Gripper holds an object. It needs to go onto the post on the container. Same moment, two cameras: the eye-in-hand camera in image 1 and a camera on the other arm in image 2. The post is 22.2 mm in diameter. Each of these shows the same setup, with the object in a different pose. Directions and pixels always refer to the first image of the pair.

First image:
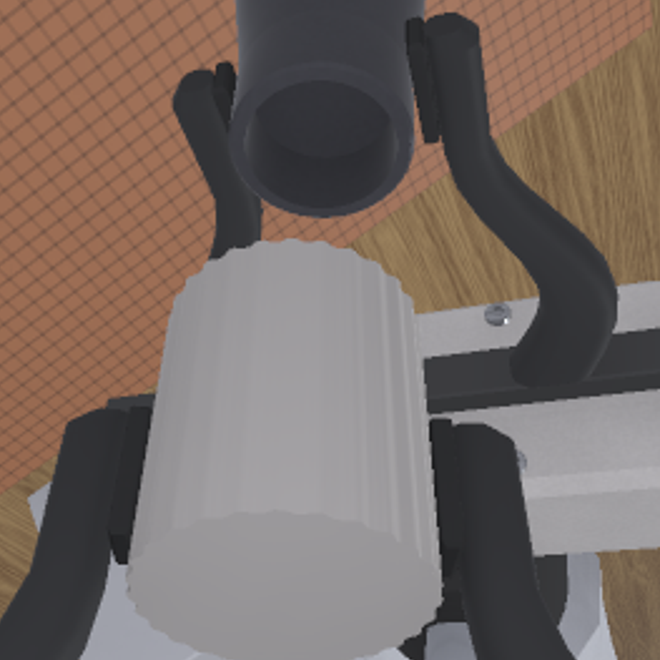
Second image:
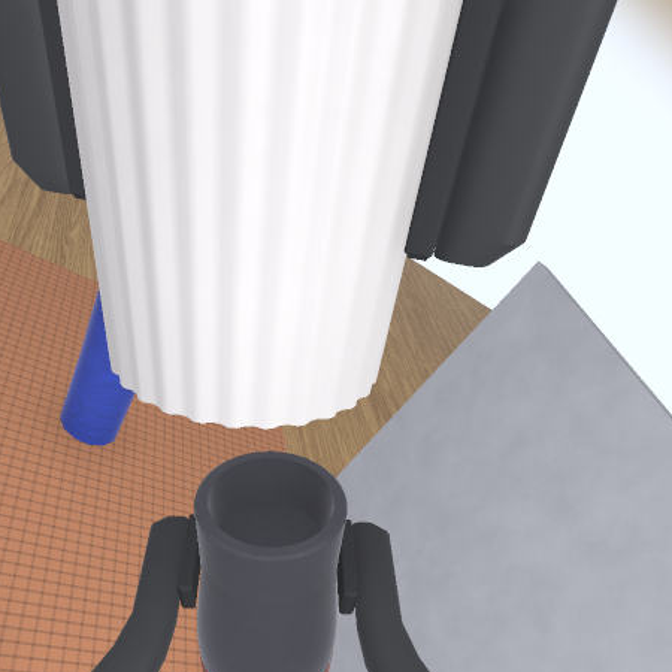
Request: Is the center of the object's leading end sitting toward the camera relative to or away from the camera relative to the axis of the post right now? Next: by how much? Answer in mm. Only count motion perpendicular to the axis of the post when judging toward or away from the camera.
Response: Away, 5.3 mm

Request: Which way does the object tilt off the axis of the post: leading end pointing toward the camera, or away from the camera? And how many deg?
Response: Away, 5 deg

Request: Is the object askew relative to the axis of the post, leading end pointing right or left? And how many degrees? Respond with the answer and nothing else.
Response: Left, 2 deg
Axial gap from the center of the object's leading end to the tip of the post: 25.2 mm

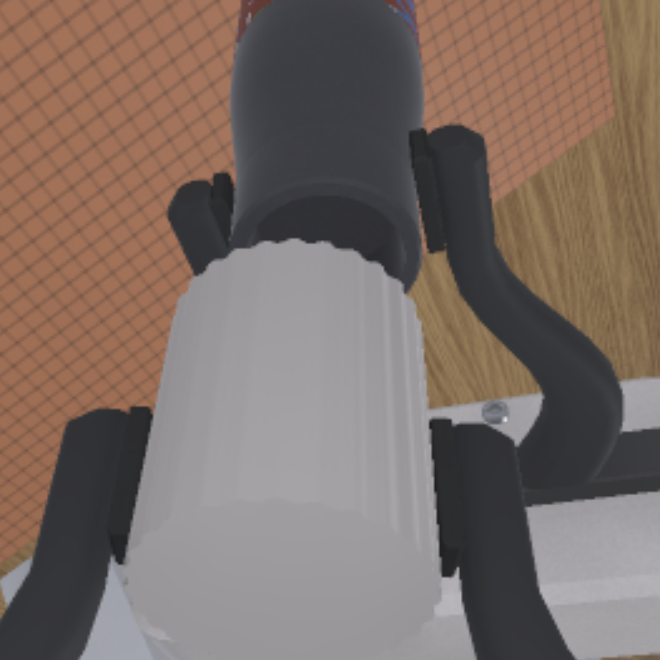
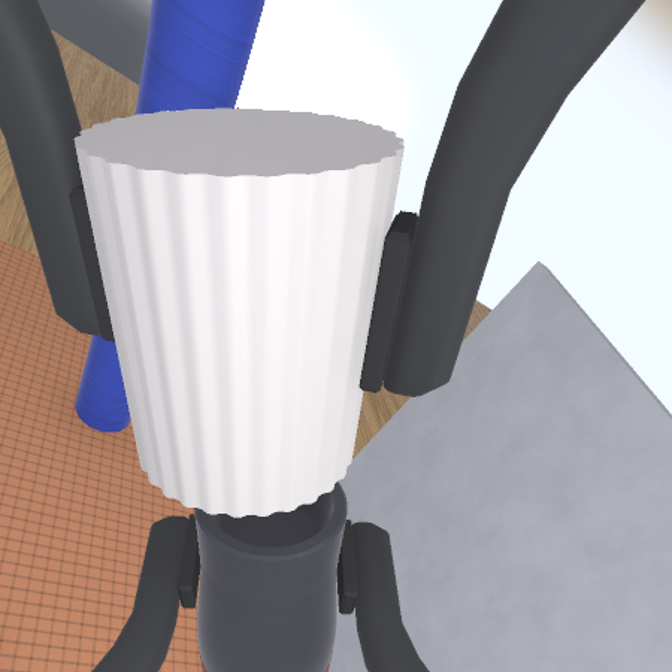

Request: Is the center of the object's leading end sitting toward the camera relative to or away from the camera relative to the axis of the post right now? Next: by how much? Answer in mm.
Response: Away, 1.9 mm

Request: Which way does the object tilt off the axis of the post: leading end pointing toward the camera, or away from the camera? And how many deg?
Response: Away, 2 deg

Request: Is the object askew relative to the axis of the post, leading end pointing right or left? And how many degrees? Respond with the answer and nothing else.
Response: Right, 1 deg
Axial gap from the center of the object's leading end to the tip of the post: 11.0 mm

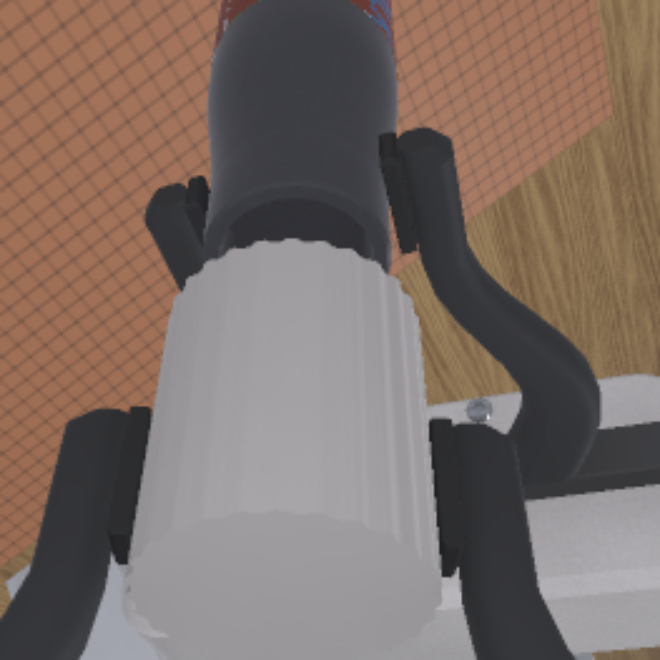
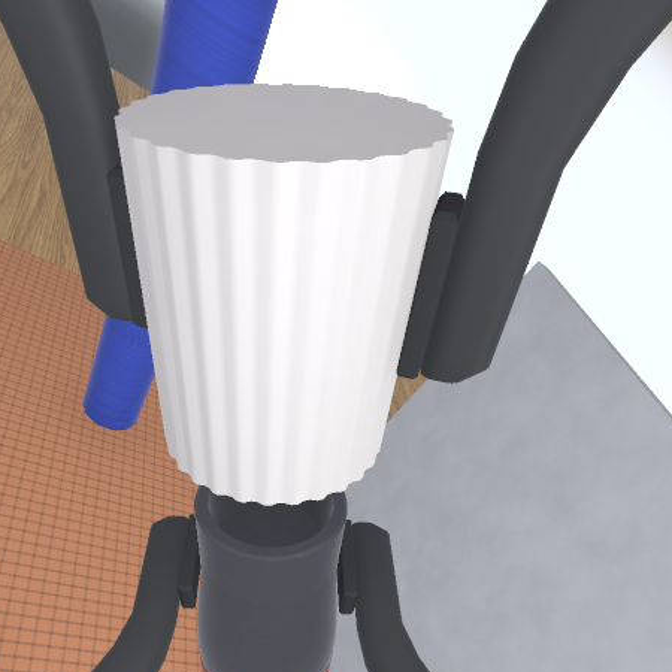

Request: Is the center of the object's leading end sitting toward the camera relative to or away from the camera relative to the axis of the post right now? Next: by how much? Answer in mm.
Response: 0.0 mm

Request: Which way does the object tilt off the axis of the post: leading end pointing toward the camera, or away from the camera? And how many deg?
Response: 0 deg

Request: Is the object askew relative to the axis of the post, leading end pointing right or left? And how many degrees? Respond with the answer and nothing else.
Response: 0 deg
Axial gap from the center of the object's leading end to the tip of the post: 12.4 mm
